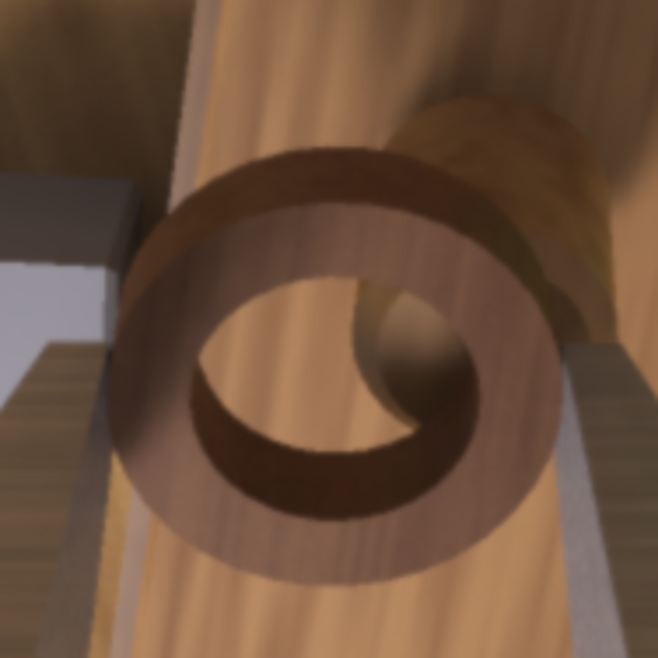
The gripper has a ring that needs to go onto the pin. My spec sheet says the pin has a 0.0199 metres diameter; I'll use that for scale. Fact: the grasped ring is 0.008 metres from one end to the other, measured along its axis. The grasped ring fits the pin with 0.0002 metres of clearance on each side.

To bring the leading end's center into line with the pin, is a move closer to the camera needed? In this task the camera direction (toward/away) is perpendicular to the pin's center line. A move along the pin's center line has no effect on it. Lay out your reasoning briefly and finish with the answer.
Leading end at (336, 336), pin at (484, 354)
Gap along the axis ≈ 1.1 mm
Pushed straight on, it lands at (337, 327)
Its miss has a component of 16.4 px closer to the camera
Scale that way ≈ 11.48 px/mm
Offset = 16.4 / 11.48 = 1.4 mm
Answer: No
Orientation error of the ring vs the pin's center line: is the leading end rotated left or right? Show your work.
Leading end at (336, 336)
10 mm back along its center line: (335, 417)
If it were straight, that would be at (326, 419)
The difference has a component of 9.1 px right
At about 14.53 px/mm, that's 9.1 / 14.53 = 0.6 mm
Its back end leans asin(0.6 / 10) = 3° that way, so its leading end points left
Answer: Left
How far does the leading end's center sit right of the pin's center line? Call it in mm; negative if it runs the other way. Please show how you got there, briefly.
Leading end at (336, 336), pin at (484, 354)
Gap along the axis ≈ 1.1 mm
Pushed straight on, it lands at (337, 327)
Its miss has a component of 148.5 px left
Scale that way ≈ 13.64 px/mm
Offset = 148.5 / 13.64 = 10.9 mm
Answer: -10.9
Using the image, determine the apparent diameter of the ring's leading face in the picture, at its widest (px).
437
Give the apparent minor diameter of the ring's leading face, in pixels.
369
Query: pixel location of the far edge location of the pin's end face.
(476, 442)
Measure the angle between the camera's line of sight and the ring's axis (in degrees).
33
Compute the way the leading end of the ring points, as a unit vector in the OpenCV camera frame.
[-0.04, -0.39, 0.92]
